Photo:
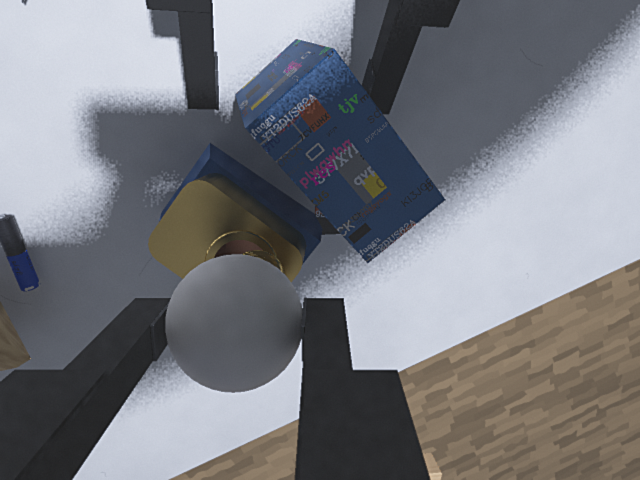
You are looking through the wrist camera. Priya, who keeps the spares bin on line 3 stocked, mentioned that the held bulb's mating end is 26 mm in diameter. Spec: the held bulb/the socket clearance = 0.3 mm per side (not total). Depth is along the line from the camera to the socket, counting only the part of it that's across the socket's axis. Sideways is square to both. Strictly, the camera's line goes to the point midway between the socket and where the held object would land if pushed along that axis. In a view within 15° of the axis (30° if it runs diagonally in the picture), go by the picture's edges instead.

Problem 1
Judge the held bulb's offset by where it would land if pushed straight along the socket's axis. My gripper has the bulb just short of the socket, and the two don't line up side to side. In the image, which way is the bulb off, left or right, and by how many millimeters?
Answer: Right, 8.6 mm
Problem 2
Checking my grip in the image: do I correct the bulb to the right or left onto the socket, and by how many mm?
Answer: Left, 8.6 mm
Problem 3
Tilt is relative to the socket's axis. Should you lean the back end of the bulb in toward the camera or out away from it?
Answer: away
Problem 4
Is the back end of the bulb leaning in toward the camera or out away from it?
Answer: toward
